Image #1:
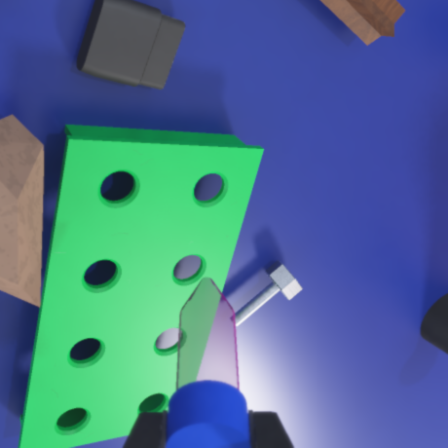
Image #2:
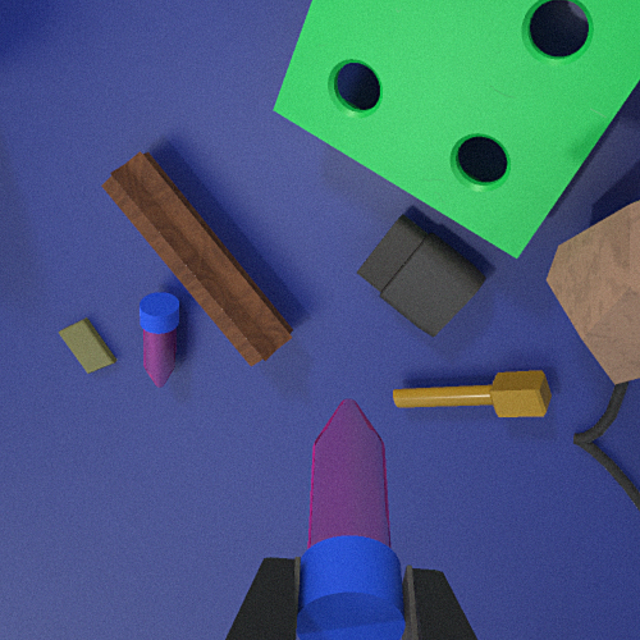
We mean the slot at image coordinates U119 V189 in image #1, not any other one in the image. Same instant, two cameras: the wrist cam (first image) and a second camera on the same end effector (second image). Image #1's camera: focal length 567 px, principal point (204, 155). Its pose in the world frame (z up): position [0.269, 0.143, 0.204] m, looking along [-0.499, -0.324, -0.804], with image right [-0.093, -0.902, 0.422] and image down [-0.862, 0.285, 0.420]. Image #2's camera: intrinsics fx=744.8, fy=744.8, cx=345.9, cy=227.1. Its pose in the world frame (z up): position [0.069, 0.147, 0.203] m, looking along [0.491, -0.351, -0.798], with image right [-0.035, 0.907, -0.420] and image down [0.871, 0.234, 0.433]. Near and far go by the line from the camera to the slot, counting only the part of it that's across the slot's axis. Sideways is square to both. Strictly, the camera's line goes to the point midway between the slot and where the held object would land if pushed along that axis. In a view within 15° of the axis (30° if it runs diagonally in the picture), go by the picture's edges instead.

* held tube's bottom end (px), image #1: (206, 282)
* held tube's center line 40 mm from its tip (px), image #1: (207, 426)
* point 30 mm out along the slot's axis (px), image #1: (145, 229)
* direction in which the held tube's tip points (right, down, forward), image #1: [0.00, -0.50, 0.87]
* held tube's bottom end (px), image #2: (348, 404)
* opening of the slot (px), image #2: (479, 163)
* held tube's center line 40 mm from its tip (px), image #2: (349, 595)
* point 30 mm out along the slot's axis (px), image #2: (445, 208)
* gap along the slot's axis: 83.0 mm
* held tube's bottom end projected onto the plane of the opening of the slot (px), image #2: (471, 222)
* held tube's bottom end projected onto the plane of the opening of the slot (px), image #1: (111, 147)

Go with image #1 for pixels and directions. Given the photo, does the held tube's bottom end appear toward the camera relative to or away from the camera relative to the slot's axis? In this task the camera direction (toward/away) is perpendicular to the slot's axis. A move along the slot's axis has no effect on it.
toward

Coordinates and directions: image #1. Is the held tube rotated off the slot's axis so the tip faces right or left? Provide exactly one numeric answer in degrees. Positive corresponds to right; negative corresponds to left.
23.3

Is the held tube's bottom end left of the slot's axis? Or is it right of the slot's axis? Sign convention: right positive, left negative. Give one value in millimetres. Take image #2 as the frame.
-0.9
